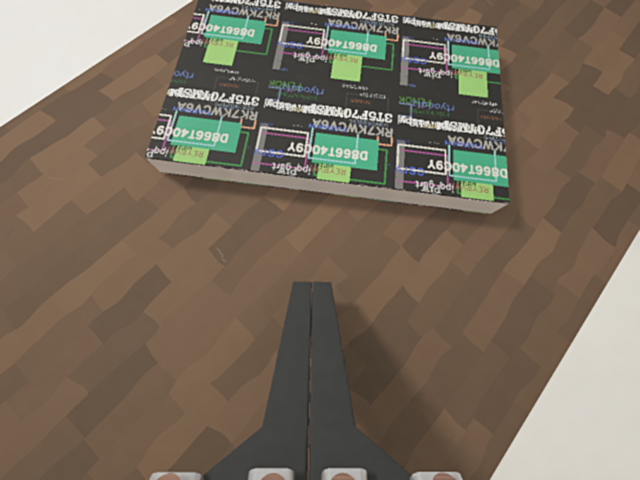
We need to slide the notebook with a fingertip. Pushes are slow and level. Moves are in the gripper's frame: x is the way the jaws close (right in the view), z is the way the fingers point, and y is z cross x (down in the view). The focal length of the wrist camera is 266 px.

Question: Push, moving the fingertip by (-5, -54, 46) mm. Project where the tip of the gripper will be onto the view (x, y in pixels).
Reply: (304, 129)

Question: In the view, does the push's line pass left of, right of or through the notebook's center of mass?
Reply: Left of it

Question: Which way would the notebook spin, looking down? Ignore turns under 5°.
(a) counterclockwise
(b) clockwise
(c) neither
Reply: b
